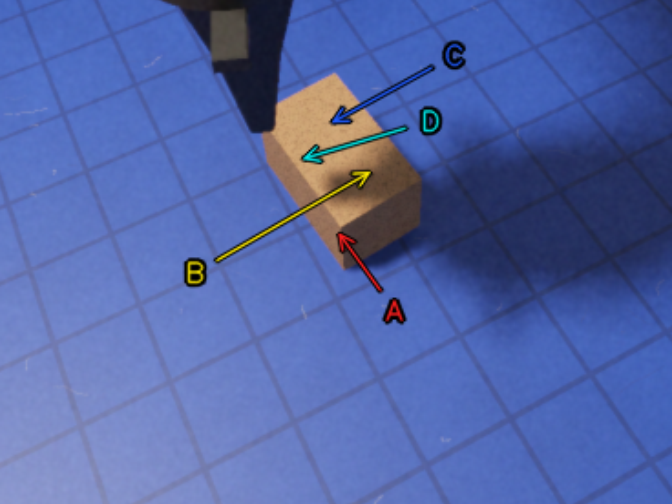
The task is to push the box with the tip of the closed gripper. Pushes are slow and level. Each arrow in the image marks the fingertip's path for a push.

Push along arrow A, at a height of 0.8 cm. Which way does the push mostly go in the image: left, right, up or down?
up

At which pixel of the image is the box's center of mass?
(339, 170)

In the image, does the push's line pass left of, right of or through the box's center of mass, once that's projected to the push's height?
Left of it

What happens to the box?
It slides, and turns clockwise by about 15° (seen from above).
